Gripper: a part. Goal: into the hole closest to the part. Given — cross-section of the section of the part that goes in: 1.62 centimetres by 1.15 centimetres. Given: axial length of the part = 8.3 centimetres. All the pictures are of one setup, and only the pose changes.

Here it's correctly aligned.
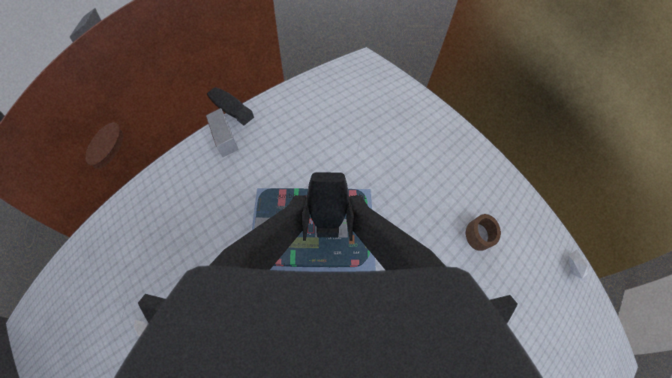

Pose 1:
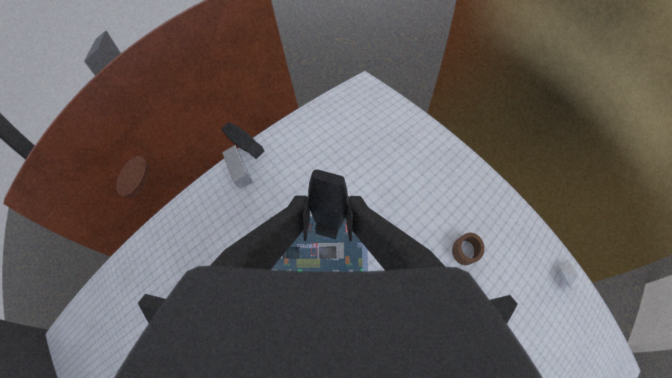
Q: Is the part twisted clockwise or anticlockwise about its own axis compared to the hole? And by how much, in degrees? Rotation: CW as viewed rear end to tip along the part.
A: 16° clockwise

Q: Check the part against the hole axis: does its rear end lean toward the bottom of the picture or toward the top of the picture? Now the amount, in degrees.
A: 0°

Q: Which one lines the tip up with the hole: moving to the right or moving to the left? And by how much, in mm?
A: 4.6 mm left
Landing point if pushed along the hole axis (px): (332, 244)

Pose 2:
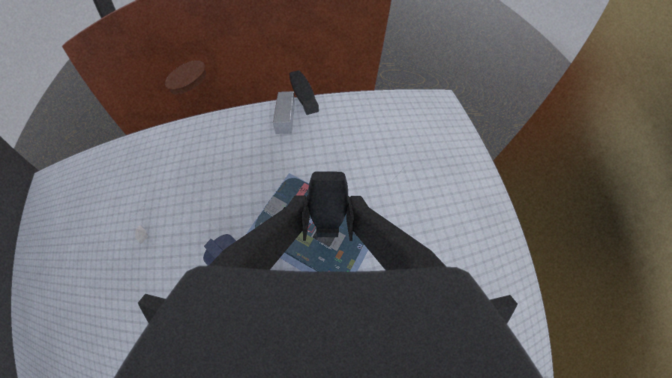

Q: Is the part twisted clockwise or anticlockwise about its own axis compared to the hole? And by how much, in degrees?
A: 29° anticlockwise

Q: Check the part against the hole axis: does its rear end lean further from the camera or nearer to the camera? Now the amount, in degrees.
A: 0°

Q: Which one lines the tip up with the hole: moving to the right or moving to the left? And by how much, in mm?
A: 2.5 mm left
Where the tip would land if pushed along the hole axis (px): (327, 236)

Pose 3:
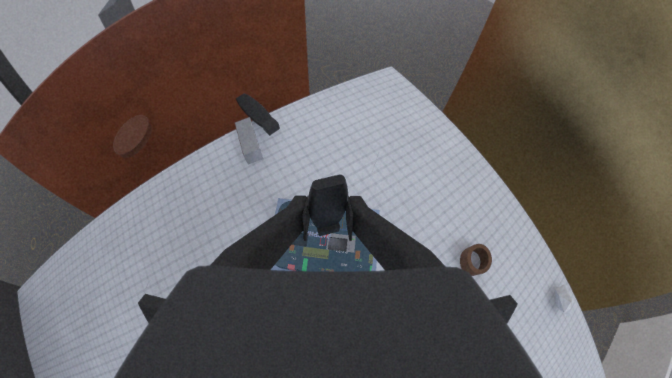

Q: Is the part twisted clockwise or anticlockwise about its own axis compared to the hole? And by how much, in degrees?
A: 22° anticlockwise

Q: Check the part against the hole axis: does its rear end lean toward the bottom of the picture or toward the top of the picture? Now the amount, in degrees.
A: 2° down

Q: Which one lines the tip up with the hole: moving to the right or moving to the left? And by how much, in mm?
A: 9.3 mm right
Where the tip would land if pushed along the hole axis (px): (327, 236)

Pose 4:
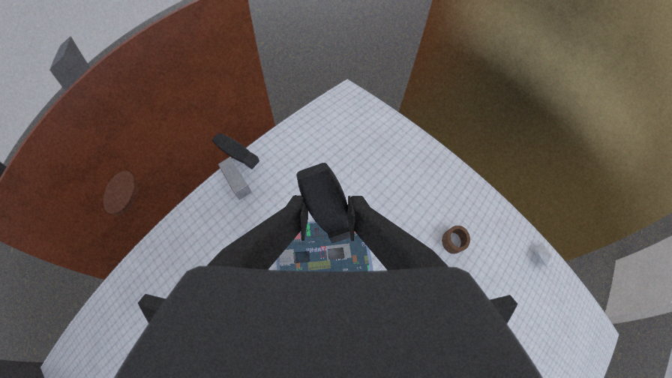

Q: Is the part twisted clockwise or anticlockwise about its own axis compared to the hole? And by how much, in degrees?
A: 10° anticlockwise

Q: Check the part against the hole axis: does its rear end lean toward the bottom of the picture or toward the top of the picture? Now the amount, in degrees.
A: 5° up

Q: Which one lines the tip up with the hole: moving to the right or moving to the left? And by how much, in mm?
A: 1.0 mm left
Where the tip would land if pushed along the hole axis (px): (336, 252)

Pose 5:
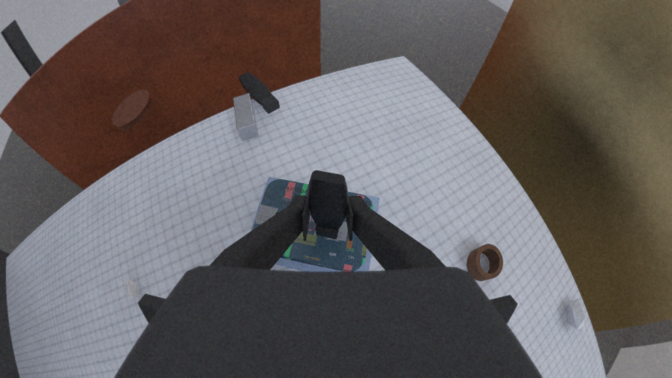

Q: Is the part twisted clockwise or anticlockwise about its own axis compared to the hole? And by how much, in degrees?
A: 0°

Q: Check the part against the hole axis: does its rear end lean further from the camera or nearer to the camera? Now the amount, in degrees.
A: 0°

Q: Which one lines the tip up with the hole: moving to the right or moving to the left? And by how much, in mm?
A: 0.0 mm
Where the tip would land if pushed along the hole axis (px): (327, 230)

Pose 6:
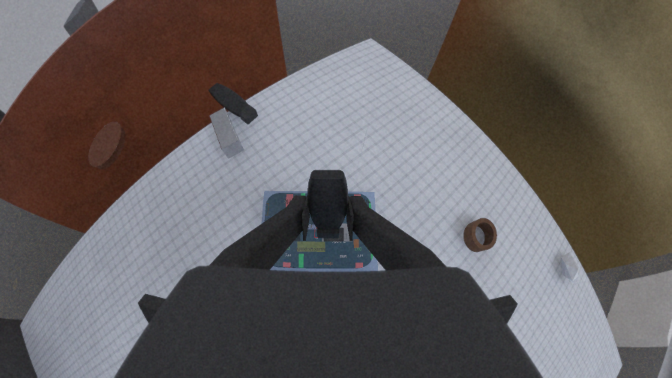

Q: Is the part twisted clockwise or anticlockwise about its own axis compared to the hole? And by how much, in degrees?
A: 0°

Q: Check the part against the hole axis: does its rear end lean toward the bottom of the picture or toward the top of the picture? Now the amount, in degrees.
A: 7° up

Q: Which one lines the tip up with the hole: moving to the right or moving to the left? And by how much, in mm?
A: 4.5 mm right
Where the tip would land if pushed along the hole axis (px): (328, 234)

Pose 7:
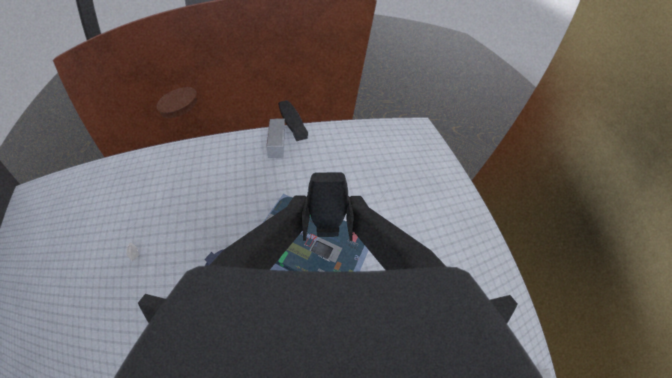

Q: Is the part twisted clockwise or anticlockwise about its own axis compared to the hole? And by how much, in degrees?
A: 27° anticlockwise

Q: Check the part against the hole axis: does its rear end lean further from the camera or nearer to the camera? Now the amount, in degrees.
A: 10° nearer

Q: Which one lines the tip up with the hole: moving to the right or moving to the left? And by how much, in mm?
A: 1.5 mm left
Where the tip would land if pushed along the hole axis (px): (324, 244)
